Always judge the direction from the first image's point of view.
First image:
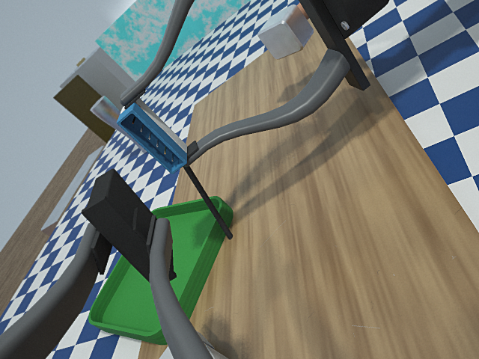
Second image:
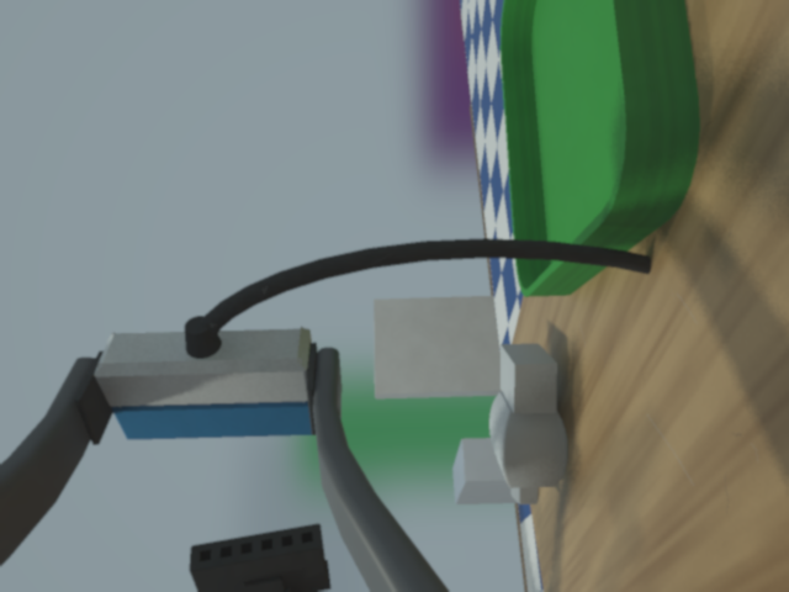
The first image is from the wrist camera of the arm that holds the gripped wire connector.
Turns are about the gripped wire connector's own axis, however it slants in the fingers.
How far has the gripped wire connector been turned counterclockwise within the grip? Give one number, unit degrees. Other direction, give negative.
27
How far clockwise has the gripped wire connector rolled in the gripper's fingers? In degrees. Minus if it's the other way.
-27
